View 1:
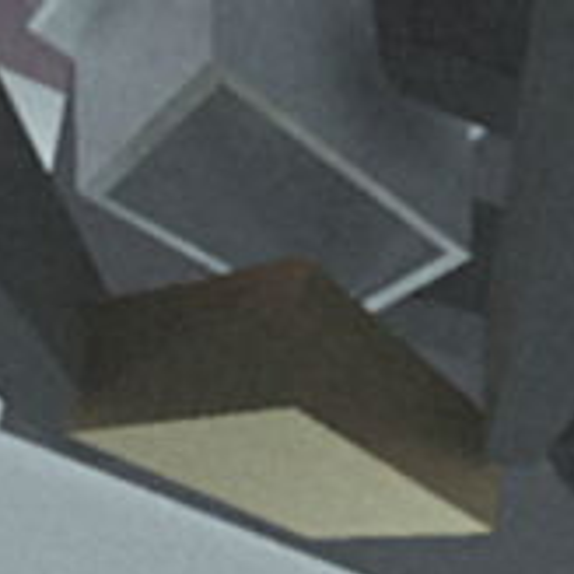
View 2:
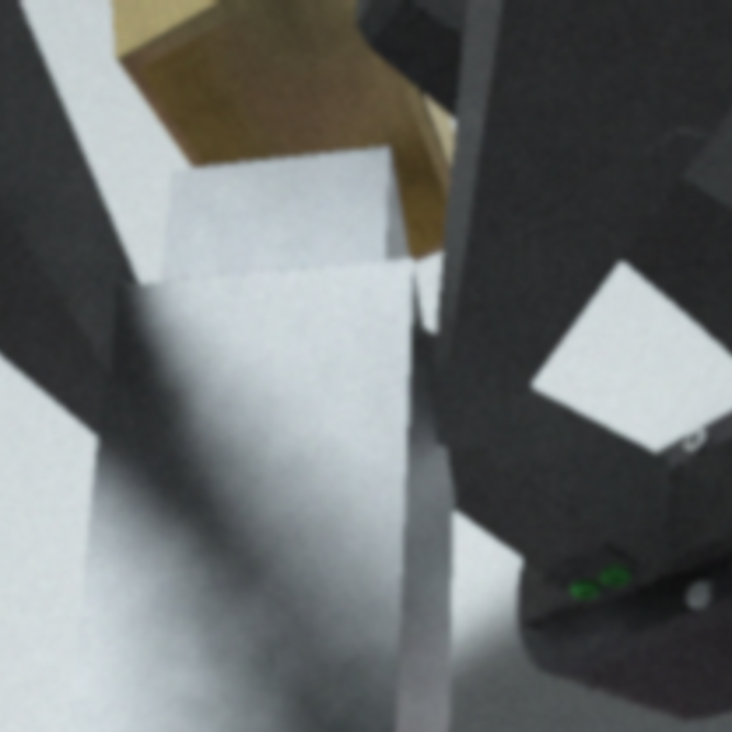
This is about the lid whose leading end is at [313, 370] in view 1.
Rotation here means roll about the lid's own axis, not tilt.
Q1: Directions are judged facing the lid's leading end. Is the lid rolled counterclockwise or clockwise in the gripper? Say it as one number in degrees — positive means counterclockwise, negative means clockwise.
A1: -31.4
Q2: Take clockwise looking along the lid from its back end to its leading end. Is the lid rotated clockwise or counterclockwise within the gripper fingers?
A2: Counterclockwise
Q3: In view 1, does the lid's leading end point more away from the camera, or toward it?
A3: Away
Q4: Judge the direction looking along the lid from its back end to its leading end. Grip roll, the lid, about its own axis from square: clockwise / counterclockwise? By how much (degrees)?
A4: Counterclockwise, 31.4°
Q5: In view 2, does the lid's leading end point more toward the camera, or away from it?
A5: Toward
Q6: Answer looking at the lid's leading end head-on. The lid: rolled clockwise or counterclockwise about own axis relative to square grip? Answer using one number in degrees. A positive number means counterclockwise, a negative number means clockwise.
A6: -31.4
